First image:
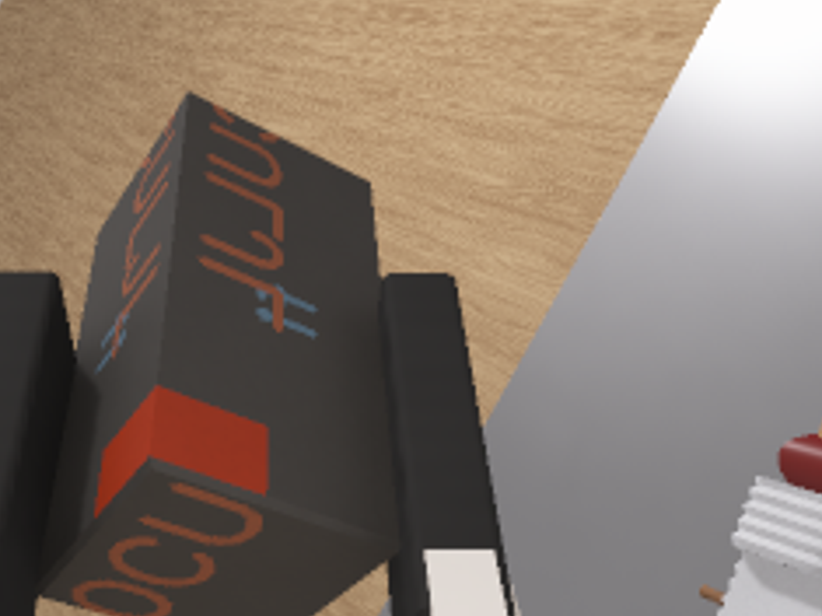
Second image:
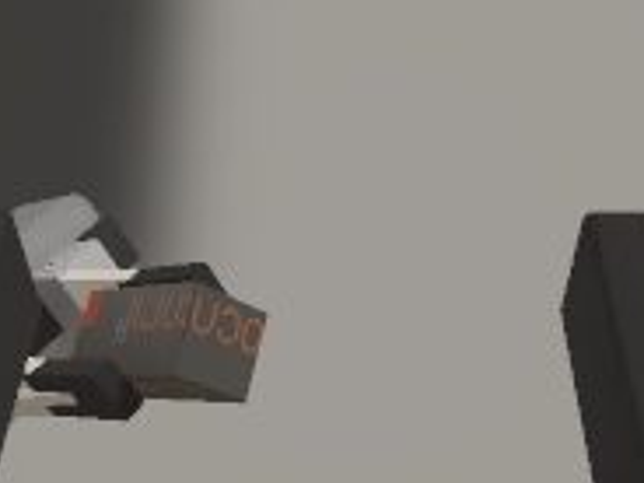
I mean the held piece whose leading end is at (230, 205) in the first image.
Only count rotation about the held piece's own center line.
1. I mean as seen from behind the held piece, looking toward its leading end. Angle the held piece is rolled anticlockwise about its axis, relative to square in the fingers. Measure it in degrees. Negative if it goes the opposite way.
-31
